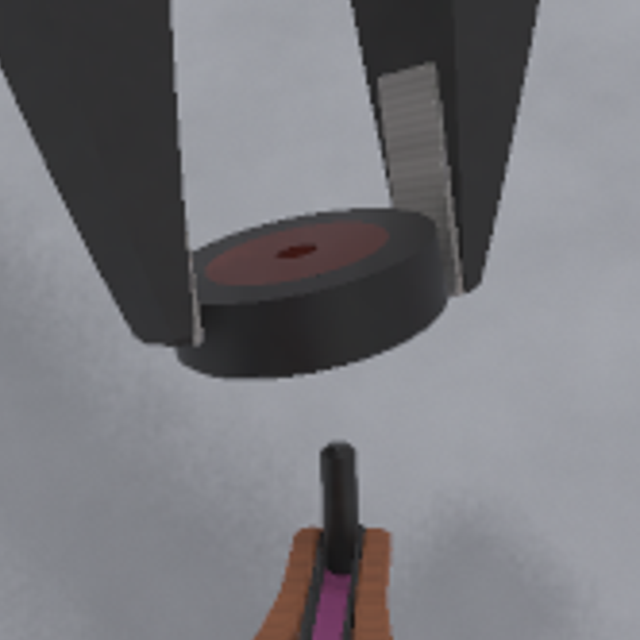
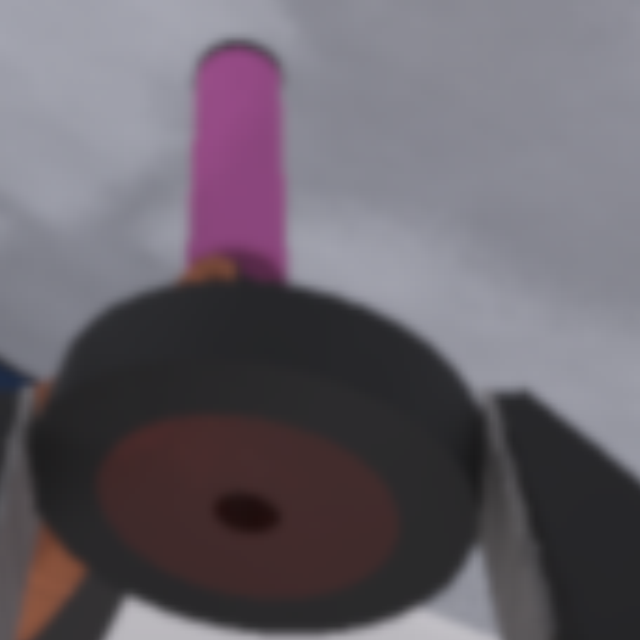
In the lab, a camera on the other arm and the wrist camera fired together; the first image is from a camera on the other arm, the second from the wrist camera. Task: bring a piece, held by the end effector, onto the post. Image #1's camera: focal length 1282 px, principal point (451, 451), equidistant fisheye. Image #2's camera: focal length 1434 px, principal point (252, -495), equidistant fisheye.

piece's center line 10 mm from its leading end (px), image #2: (248, 504)
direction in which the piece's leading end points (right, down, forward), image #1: [0.16, 0.89, 0.43]
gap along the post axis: 14 mm
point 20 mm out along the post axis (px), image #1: (333, 304)
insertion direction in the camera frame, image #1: [0.00, 0.93, 0.36]
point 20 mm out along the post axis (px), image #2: (234, 548)
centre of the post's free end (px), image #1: (337, 444)
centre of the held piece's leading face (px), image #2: (267, 427)

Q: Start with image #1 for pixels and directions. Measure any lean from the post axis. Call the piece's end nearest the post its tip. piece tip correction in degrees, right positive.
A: -10
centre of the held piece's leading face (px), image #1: (312, 324)
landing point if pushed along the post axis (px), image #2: (266, 327)
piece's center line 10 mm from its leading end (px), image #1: (298, 259)

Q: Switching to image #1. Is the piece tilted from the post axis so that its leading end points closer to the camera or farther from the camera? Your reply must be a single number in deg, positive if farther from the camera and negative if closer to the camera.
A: 4

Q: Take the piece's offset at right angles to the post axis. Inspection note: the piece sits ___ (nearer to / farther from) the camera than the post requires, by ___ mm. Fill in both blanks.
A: Farther from, 12 mm
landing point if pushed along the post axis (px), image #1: (315, 416)
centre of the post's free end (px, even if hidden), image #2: (235, 404)
